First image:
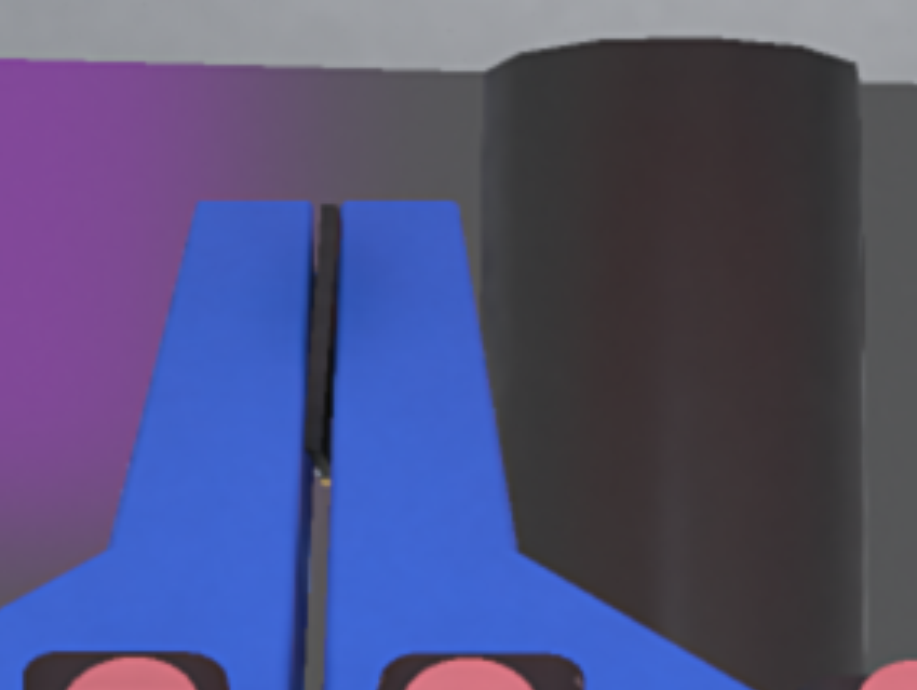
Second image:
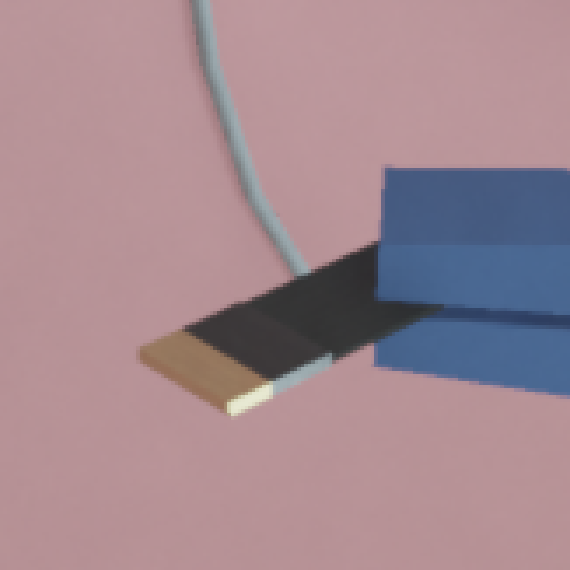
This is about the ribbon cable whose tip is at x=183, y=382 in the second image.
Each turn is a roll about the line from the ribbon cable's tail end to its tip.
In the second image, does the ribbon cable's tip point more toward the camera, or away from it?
toward
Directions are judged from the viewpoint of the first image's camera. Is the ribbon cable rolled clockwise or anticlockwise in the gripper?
clockwise
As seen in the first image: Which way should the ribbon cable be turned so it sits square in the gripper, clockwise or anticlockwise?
anticlockwise
